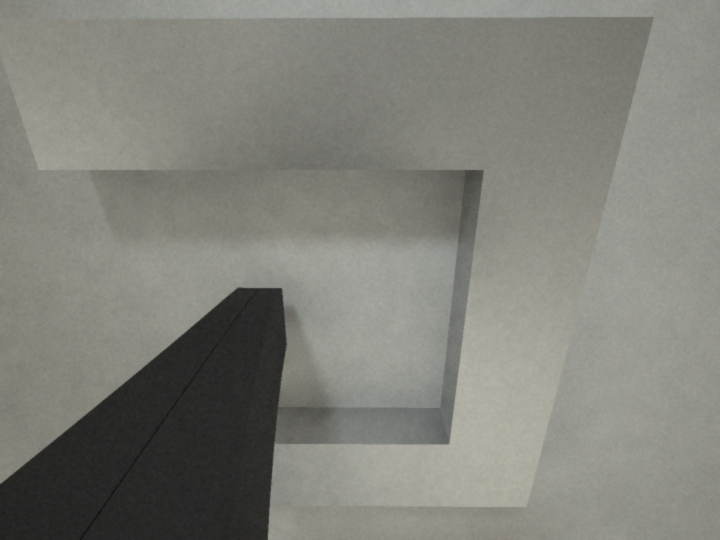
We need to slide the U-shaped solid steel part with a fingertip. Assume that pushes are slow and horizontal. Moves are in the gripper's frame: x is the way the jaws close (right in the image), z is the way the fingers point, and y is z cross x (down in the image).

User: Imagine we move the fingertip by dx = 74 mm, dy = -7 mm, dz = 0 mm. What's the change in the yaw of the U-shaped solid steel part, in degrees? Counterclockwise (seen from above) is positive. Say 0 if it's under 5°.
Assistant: 0

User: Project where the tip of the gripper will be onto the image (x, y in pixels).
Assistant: (532, 295)

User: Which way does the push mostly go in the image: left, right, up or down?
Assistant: right

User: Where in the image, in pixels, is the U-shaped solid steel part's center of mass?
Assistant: (375, 314)

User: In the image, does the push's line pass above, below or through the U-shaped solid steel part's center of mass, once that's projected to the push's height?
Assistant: Through it
